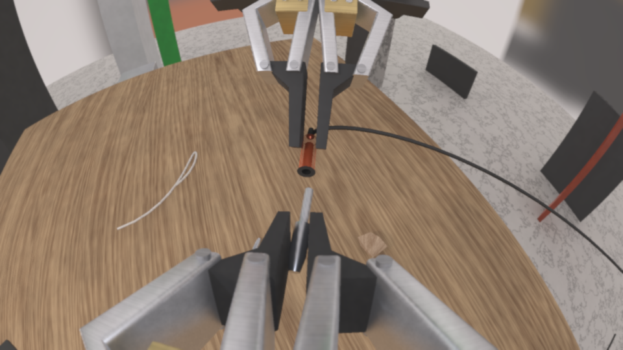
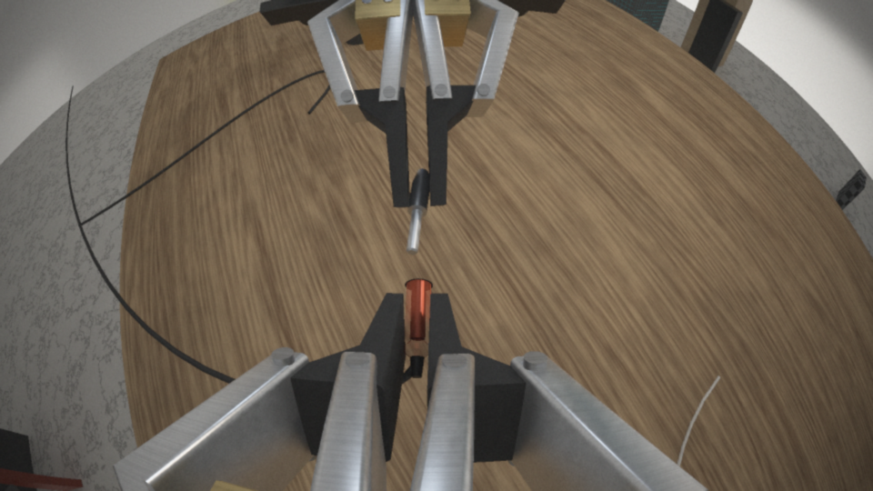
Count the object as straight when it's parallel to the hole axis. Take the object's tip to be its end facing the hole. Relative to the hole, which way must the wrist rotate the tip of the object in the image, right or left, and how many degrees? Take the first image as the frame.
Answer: Left, 4 degrees
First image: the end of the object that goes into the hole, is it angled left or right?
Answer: right
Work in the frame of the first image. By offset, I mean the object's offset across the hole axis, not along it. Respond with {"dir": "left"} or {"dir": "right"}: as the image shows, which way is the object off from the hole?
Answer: {"dir": "right"}
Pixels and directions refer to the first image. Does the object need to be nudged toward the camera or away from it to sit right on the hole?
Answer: Away from it
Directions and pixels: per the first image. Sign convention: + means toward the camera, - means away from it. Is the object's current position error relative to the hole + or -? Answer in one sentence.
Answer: The error is +.
